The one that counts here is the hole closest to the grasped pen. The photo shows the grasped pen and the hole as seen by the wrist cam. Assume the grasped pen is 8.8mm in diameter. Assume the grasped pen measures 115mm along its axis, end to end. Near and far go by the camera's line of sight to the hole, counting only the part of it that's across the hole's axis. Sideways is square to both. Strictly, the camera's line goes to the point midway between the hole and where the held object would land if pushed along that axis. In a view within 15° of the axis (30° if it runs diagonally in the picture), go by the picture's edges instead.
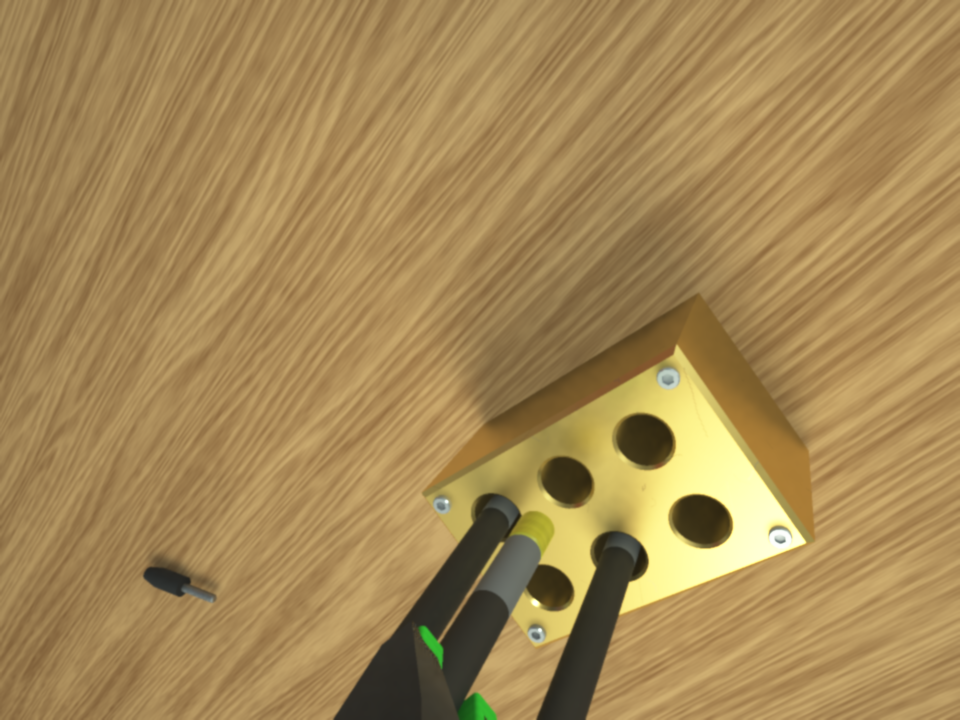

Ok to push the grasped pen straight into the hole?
Yes. It's lined up and straight, so guide it straight in.
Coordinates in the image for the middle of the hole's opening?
(565, 482)
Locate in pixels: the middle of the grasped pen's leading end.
(538, 525)
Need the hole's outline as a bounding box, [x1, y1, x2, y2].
[540, 458, 591, 505]
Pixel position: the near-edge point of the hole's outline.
(576, 462)
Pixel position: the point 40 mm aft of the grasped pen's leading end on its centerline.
(473, 634)
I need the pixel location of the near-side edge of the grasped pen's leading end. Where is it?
(543, 514)
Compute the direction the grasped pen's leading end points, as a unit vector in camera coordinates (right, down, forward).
[0.38, -0.31, 0.87]
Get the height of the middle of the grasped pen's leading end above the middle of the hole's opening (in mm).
19.6 mm
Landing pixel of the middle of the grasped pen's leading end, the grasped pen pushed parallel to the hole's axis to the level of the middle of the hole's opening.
(560, 485)
